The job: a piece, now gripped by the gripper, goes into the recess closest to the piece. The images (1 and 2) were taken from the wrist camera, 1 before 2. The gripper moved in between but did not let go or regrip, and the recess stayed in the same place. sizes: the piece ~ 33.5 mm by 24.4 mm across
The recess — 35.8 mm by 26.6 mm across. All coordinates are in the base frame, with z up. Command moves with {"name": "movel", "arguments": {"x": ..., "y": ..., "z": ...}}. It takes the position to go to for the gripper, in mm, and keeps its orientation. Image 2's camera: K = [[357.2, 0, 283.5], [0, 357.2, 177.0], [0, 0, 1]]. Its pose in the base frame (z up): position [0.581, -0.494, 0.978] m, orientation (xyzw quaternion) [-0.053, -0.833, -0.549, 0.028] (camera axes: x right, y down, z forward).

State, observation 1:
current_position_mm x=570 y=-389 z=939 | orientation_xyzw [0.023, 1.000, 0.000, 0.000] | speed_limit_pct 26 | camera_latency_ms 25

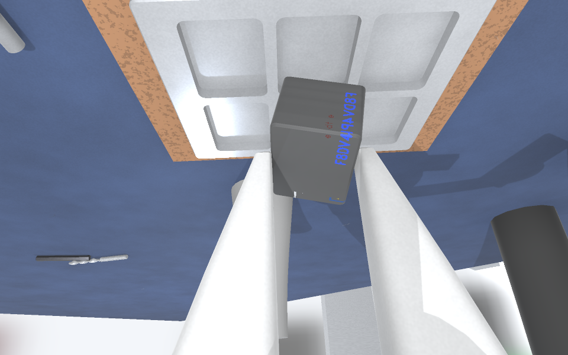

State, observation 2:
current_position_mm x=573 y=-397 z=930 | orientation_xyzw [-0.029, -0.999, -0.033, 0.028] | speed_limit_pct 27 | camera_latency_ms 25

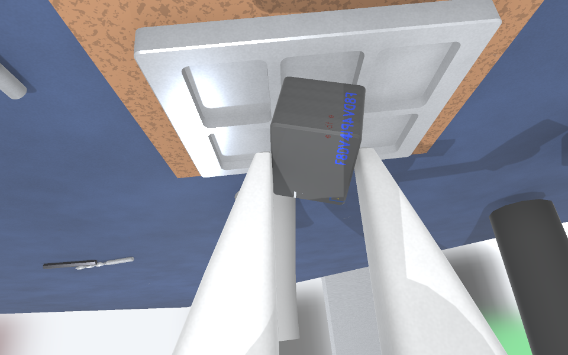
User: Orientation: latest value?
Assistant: [-0.029, -0.999, -0.033, 0.028]

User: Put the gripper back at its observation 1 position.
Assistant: {"name": "movel", "arguments": {"x": 570, "y": -389, "z": 939}}
